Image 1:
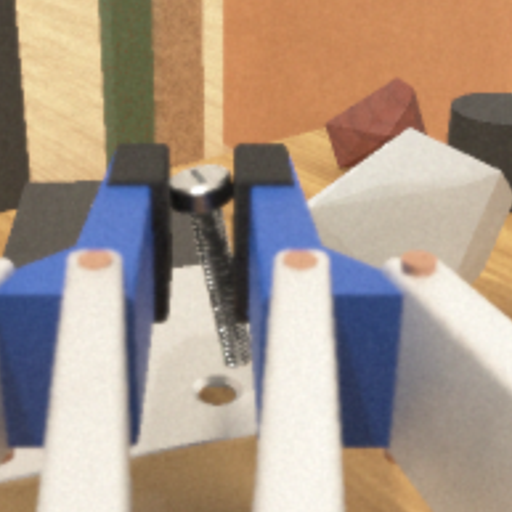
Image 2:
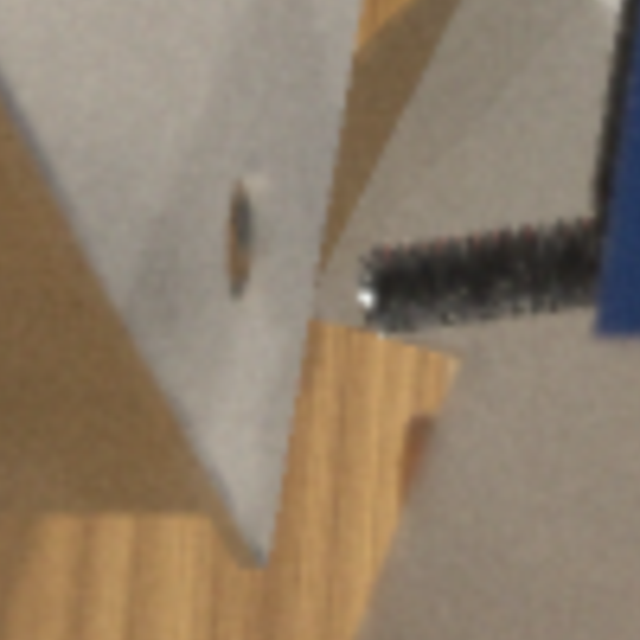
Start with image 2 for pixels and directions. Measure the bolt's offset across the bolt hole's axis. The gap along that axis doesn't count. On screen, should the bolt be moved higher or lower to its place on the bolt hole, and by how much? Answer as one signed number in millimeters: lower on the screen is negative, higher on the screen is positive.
+3 mm

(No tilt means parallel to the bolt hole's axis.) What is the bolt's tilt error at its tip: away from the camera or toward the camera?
The tip is off by 8° away from the camera.

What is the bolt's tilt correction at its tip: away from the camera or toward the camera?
The tip needs 8° toward the camera.

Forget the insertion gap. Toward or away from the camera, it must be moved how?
Toward the camera

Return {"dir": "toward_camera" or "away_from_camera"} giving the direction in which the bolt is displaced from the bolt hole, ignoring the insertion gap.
{"dir": "away_from_camera"}

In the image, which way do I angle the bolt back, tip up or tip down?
Tip up

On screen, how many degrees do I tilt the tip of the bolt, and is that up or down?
8°, up
